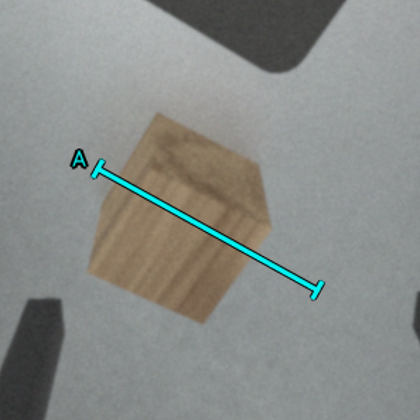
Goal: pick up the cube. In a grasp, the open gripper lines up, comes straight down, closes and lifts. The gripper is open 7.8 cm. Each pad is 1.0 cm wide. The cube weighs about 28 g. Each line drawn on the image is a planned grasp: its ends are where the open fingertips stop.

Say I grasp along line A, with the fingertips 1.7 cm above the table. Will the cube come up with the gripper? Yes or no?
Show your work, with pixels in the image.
Open fingertips: (97, 168) and (317, 290)
Way in: clear.
The fingers overlap it by 1.9 cm from their tips.
Width at the pads: 3.5 cm
Once gripped, the pads press on it head-on.
Weight: about 28 g
Center of mass: (179, 214), 0.1 cm horizontally from the middle of where it's gripped
The pads can hold that.
Answer: Yes
